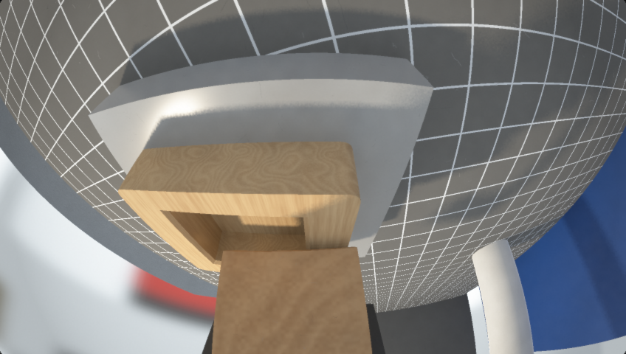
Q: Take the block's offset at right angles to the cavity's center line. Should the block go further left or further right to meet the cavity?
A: left
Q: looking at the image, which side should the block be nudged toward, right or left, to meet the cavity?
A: left
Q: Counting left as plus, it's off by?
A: -25.5 mm
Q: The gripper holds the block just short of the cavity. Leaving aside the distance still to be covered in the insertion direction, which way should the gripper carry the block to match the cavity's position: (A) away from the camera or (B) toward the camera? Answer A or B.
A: B
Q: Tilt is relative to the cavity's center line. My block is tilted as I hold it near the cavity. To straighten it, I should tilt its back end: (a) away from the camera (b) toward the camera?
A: a
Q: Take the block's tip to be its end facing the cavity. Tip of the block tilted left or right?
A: Left
